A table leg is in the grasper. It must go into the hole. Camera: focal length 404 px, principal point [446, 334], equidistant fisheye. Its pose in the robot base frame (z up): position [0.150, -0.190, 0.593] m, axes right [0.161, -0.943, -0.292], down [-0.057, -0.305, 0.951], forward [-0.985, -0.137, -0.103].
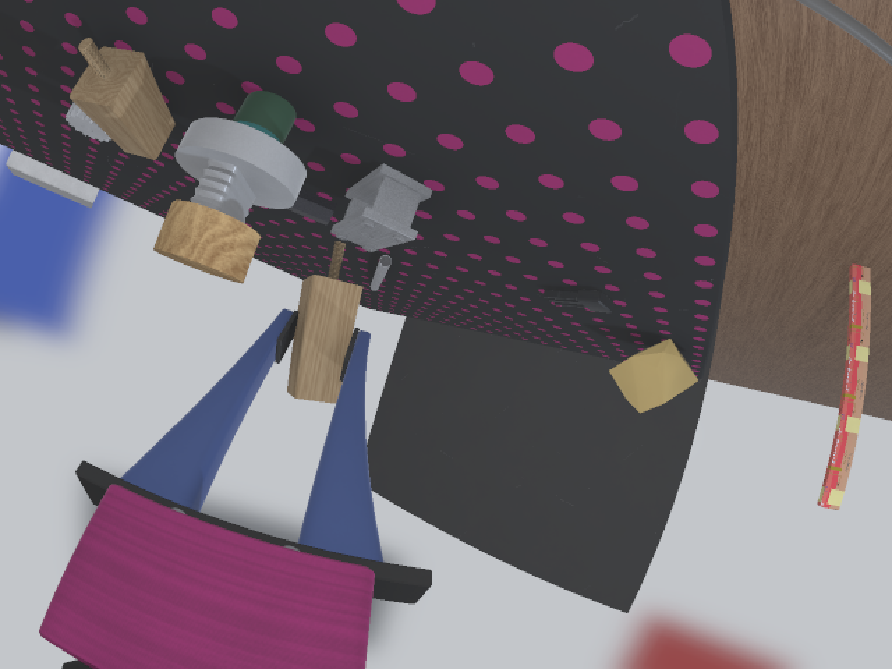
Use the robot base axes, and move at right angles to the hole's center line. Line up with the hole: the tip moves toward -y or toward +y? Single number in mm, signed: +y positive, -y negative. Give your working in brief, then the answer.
Move to the right ≈ 11.5 mm, along [-0.16, -0.99, 0.00]
Move further from the camera ≈ -17.6 mm, along [-0.99, 0.16, 0.00]
y: 11.5 × -0.99 + -17.6 × 0.16 = -14.2 mm
Answer: -14.2

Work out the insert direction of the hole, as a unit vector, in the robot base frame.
[0.00, 0.00, -1.00]

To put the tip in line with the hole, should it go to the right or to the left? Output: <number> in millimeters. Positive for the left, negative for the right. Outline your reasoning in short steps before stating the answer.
Tip at [340, 243], hole at [367, 235]
Gap along the axis ≈ 4.1 mm
Pushed straight in, it lands at [343, 236]
Its miss has a component of 22.3 px to the left
Scale that way ≈ 1.94 px/mm
Offset = 22.3 / 1.94 = 11.5 mm
Answer: -11.5

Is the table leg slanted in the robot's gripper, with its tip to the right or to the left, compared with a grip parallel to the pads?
left

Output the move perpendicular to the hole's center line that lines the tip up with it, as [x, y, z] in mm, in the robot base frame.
[15.6, -14.1, 0.0]

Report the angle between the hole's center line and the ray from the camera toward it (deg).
74 deg

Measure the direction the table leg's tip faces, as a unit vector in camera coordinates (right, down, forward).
[0.16, -0.98, 0.09]

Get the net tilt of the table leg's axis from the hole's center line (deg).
8 deg
